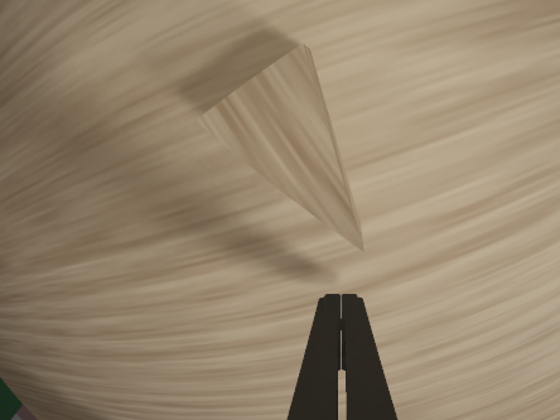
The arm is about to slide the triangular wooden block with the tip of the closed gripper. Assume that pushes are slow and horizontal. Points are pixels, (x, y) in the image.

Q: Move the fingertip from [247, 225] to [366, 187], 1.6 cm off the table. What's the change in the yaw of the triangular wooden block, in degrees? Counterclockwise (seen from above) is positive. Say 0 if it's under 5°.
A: 32
